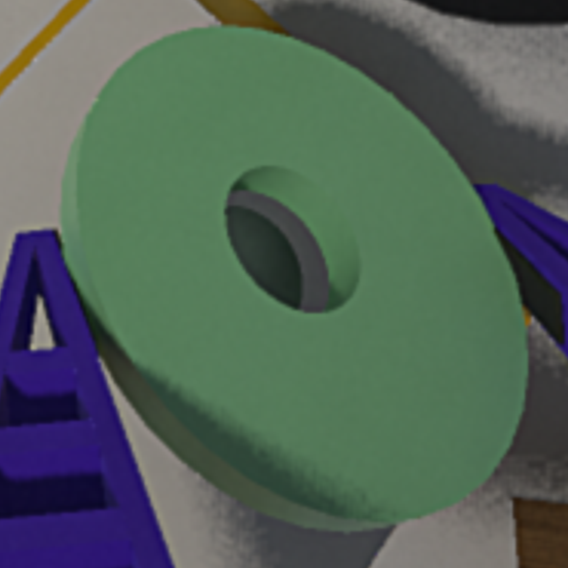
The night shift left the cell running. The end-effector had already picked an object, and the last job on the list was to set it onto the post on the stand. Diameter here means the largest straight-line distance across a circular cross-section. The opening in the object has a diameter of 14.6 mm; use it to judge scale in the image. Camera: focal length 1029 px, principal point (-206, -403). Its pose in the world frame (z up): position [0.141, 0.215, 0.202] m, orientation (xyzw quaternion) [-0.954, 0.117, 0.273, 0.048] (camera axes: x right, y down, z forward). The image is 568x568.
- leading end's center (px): (264, 258)
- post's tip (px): (245, 269)
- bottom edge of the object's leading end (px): (340, 531)
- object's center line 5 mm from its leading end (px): (280, 246)
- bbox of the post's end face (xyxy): [188, 206, 302, 337]
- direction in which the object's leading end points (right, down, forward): [-0.05, 0.73, 0.68]
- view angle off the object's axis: 27.4°
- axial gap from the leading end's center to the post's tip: 10.3 mm
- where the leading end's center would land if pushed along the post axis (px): (236, 258)
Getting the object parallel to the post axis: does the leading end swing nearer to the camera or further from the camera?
further
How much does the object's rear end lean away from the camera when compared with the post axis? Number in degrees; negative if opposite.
+4.9
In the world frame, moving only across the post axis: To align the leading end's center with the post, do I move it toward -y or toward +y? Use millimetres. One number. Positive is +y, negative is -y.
-1.2
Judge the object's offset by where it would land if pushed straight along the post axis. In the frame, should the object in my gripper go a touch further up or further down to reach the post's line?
down
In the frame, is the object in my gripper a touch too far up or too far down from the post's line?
up
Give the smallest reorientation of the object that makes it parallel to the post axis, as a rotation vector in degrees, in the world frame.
[13, -7, -5]
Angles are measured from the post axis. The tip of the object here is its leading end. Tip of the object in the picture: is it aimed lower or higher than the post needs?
lower
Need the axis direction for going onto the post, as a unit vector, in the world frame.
[-0.53, -0.40, -0.75]
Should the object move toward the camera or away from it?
away
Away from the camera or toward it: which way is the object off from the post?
toward
